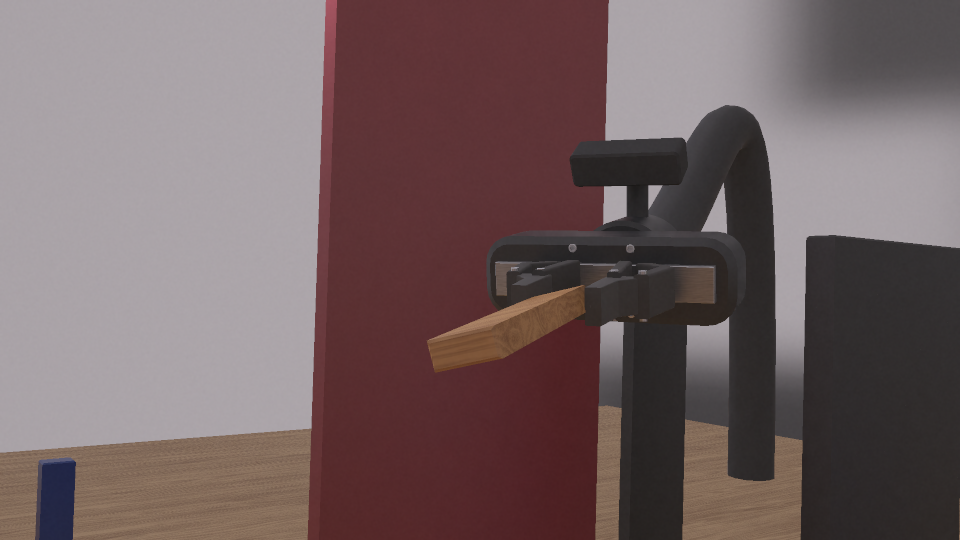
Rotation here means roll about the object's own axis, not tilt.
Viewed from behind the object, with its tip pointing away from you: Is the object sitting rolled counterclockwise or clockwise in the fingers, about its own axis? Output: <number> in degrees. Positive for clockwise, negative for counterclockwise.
14
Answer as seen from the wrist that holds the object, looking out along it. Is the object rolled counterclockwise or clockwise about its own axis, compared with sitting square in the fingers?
clockwise
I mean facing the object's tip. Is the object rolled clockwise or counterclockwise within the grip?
counterclockwise
